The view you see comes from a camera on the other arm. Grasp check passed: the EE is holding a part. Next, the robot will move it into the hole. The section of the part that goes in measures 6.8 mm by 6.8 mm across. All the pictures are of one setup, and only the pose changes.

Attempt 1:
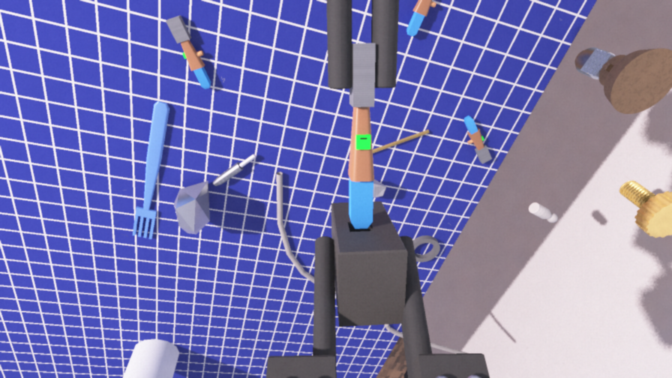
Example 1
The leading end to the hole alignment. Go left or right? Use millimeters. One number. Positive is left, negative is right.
0
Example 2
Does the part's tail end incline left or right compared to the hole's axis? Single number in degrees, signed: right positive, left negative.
0
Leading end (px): (360, 226)

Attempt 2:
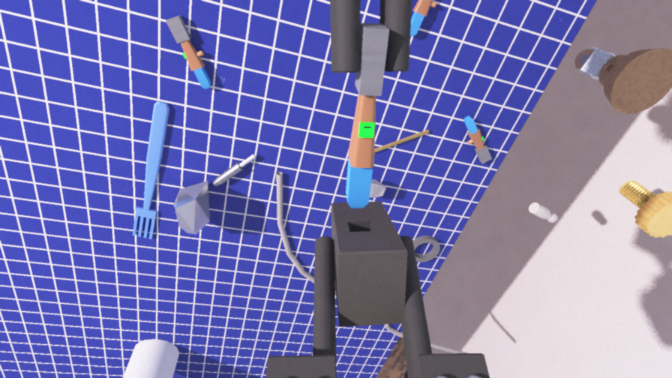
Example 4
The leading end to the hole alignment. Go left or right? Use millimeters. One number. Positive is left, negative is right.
-1
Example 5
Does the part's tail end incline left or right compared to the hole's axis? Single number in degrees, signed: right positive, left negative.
+5
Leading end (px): (356, 204)

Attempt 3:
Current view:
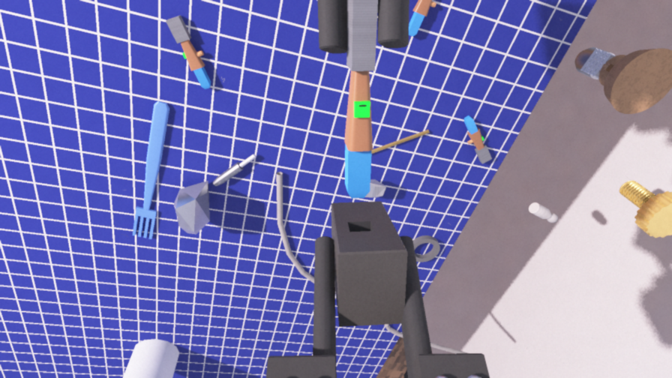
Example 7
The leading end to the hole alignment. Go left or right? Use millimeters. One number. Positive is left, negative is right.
-1
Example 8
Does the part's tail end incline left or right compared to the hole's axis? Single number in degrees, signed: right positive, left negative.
+1
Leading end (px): (356, 195)

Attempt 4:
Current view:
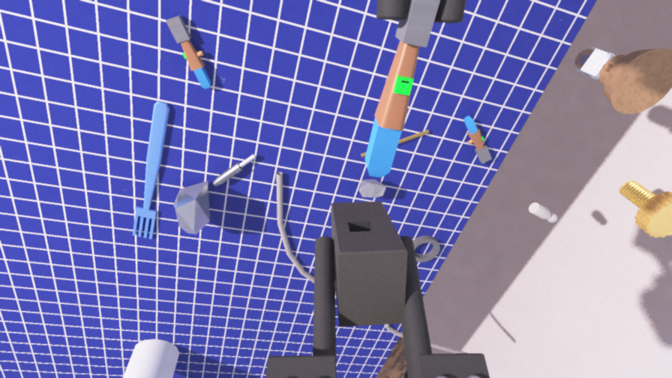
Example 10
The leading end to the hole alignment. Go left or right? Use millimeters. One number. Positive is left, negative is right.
+4
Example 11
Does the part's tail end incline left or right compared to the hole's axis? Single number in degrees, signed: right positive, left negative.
+12
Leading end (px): (374, 173)

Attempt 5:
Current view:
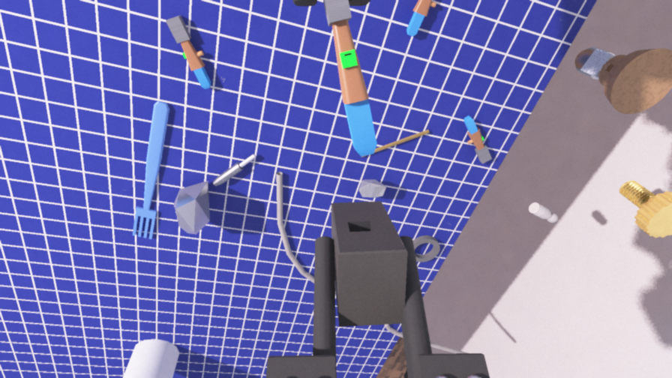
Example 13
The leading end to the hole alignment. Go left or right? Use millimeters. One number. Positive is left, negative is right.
+2
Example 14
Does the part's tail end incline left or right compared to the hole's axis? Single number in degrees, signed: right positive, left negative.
-12
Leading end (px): (366, 153)

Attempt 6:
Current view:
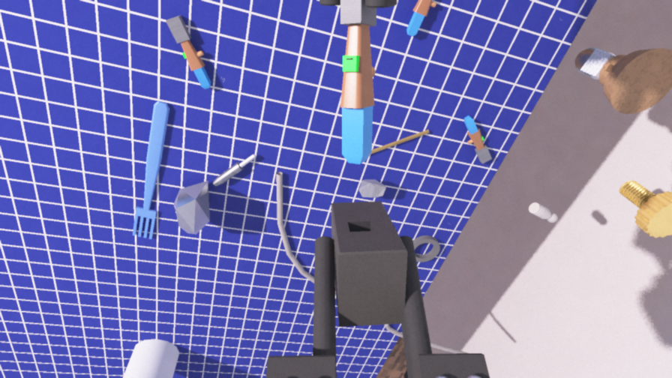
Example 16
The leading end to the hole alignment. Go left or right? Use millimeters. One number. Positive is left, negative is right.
-1
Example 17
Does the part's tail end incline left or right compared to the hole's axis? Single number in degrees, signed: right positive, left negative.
+1
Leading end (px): (356, 162)

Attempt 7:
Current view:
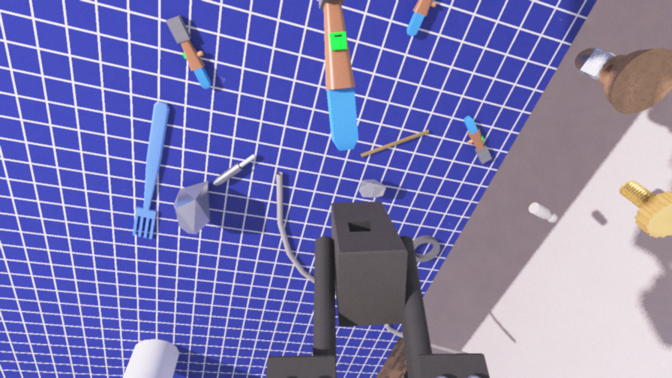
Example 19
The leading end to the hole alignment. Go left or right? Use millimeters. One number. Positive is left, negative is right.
-5
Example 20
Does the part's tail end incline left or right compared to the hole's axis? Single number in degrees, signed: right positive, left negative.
-5
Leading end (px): (345, 149)
